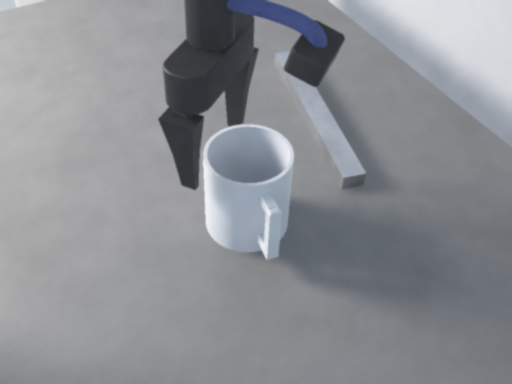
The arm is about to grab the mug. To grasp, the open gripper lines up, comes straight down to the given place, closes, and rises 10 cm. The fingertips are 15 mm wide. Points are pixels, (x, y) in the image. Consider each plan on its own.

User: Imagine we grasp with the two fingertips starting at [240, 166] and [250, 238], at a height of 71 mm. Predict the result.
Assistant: It's held firmly, and lifts cleanly.

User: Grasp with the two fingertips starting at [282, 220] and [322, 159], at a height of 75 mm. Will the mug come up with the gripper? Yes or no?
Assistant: No

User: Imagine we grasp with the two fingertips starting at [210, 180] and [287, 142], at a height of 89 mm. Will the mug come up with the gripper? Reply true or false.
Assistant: true
